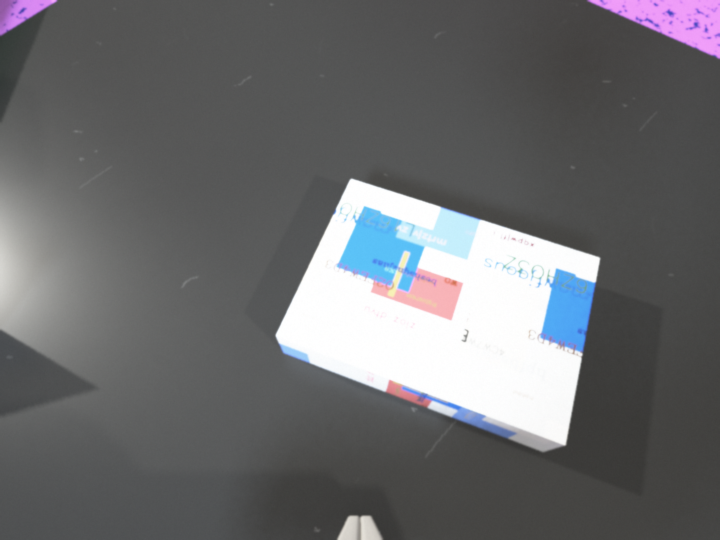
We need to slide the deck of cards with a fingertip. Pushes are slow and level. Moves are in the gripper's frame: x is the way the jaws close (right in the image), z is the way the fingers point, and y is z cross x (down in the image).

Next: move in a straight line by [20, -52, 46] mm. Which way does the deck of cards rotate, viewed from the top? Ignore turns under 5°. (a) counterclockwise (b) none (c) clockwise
c

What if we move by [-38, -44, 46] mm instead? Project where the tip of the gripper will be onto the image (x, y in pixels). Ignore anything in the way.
[244, 316]
